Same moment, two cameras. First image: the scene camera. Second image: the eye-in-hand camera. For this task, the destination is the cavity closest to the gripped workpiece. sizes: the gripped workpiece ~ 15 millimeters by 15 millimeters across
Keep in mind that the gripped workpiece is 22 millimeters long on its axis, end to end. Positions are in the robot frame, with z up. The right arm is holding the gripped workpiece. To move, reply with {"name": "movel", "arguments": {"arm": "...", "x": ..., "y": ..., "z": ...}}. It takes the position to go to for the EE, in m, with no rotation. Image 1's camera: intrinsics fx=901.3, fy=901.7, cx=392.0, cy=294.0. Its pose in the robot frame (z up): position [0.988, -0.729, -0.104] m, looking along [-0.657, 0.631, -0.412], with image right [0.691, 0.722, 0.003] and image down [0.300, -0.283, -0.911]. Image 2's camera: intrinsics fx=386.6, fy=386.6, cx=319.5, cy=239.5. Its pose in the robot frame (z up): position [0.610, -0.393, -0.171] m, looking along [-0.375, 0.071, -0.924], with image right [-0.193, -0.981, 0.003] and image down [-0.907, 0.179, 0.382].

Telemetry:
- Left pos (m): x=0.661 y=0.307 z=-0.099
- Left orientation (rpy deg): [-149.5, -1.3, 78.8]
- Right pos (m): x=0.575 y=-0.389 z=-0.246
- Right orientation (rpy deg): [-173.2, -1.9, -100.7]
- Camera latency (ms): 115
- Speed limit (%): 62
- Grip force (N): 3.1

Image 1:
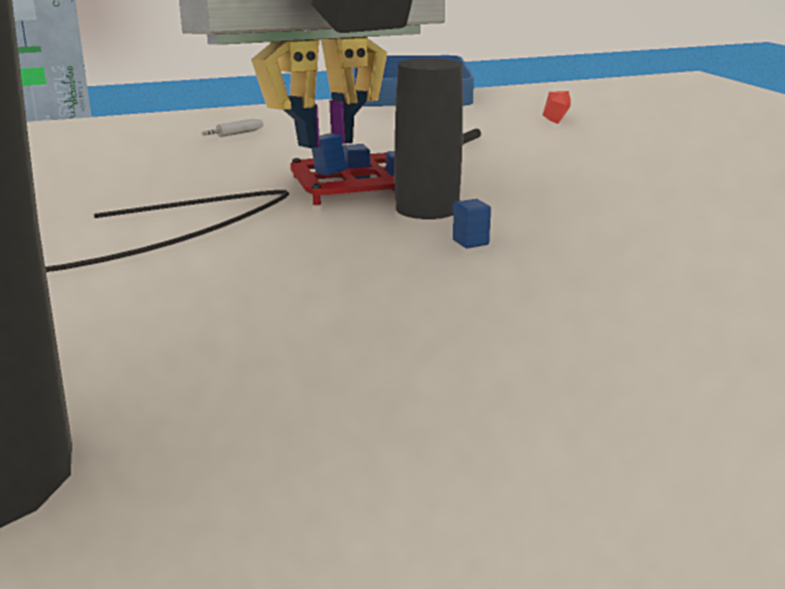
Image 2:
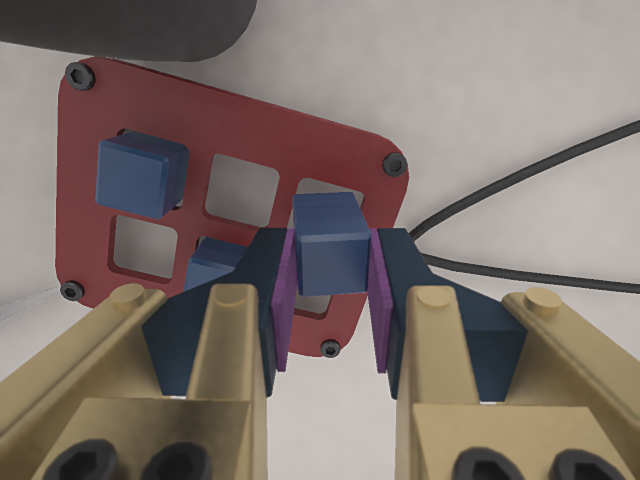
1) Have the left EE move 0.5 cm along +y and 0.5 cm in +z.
{"name": "movel", "arguments": {"arm": "left", "x": 0.661, "y": 0.312, "z": -0.094}}
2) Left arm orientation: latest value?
[-149.5, -1.3, 78.8]
